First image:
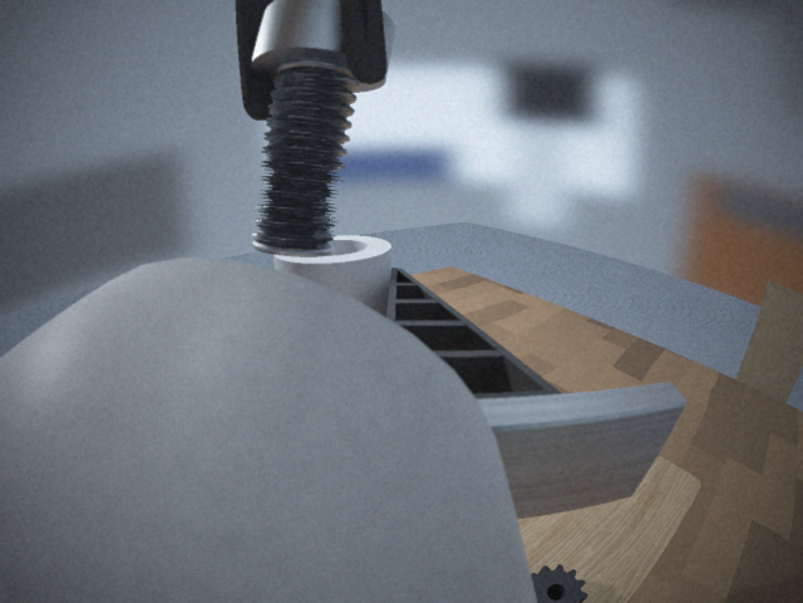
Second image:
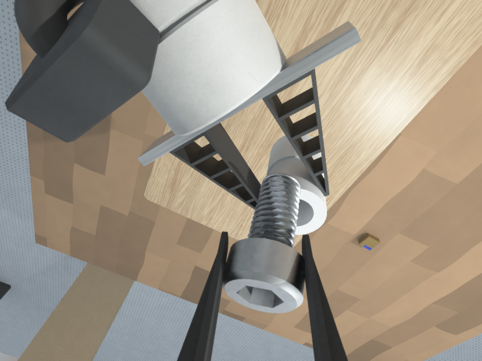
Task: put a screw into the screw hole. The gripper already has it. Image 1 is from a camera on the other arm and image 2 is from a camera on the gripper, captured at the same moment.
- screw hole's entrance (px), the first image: (332, 247)
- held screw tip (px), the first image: (292, 249)
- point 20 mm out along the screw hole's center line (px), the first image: (329, 178)
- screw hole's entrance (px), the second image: (294, 212)
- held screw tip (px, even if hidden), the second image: (281, 185)
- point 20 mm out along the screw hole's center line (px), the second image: (293, 240)
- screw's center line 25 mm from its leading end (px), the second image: (273, 226)
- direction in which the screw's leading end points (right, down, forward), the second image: [0.24, -0.70, 0.68]
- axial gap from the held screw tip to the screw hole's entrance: 5.0 mm
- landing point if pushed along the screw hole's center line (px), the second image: (281, 180)
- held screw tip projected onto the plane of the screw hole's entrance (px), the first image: (294, 270)
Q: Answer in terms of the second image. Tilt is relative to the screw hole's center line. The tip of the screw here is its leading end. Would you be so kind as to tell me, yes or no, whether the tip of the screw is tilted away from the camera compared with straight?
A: No
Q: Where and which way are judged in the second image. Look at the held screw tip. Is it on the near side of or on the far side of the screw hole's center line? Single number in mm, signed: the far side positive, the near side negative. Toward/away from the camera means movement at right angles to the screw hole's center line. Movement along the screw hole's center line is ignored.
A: -21.8
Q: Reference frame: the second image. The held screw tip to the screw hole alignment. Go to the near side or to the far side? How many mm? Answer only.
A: 21.8 mm to the far side
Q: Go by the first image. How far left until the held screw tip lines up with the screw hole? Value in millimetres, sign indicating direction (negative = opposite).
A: -10.3
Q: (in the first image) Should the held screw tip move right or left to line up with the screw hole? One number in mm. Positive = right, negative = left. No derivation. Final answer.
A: 10.3
